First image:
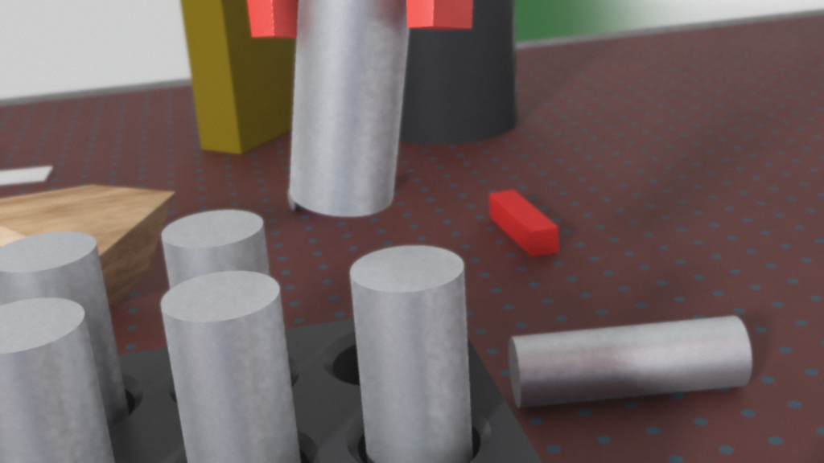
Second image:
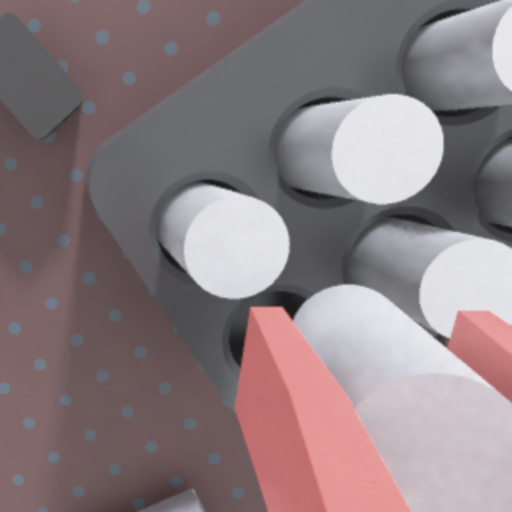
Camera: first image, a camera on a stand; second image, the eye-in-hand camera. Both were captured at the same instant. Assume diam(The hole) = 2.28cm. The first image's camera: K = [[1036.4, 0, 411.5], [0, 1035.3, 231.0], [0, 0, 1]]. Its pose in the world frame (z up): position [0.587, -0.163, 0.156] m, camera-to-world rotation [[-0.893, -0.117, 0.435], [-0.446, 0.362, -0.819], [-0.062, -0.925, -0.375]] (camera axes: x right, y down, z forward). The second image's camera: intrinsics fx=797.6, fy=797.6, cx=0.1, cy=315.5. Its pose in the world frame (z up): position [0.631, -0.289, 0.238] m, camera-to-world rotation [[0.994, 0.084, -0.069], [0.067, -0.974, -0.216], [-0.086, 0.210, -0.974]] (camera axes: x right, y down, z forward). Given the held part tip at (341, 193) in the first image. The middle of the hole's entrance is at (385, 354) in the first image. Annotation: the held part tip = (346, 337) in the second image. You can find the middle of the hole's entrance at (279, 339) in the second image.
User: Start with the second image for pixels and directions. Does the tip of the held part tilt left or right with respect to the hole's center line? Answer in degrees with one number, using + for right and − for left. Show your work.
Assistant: Tip at (346, 337)
50 mm back along its center line: (405, 421)
If it were straight, that would be at (481, 432)
The difference has a component of 73.8 px left
At about 8.34 px/mm, that's 73.8 / 8.34 = 8.8 mm
Its back end leans asin(8.8 / 50) = 10° that way, so its tip points right
So: 10
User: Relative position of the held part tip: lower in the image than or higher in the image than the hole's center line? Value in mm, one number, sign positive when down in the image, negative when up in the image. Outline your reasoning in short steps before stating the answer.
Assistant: Tip at (346, 337), hole at (279, 339)
Gap along the axis ≈ 40.0 mm
Pushed straight in, it lands at (288, 297)
Its miss has a component of 43.2 px up in the image
Scale that way ≈ 4.16 px/mm
Offset = 43.2 / 4.16 = 10.4 mm
So: -10.4
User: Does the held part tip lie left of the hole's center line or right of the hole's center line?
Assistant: Right
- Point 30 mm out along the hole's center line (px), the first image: (374, 223)
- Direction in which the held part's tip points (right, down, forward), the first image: [-0.10, 0.89, 0.45]
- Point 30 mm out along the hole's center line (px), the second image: (317, 375)
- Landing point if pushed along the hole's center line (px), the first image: (358, 377)
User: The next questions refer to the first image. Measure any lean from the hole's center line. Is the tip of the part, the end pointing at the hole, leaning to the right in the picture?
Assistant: No
